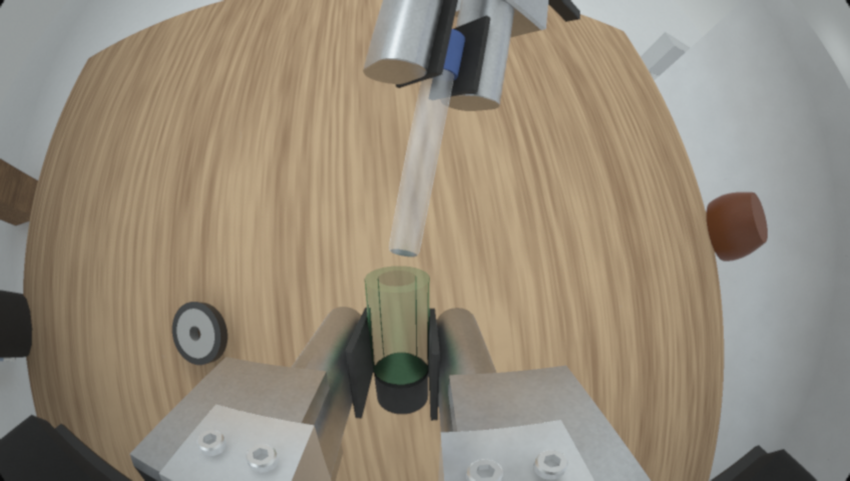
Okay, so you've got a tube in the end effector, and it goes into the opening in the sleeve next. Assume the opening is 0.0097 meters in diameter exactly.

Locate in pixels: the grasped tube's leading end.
[403, 252]
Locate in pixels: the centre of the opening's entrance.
[397, 277]
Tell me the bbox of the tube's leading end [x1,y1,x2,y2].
[389, 248, 417, 257]
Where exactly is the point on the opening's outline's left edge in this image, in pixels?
[377, 278]
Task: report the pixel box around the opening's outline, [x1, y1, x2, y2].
[377, 270, 416, 286]
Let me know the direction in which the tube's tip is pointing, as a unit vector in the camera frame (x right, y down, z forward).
[-0.19, 0.97, 0.17]
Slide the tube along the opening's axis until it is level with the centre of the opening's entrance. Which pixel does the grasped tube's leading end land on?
[403, 266]
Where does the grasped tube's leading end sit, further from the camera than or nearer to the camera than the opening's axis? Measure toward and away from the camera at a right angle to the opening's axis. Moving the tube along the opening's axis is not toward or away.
Further
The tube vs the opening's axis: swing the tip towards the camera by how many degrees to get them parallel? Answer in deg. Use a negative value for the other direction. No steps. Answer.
-5.7
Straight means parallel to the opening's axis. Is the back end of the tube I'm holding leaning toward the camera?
No.
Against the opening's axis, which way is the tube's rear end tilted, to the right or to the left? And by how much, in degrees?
Right, 11.4 deg
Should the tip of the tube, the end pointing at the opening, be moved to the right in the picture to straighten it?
Yes
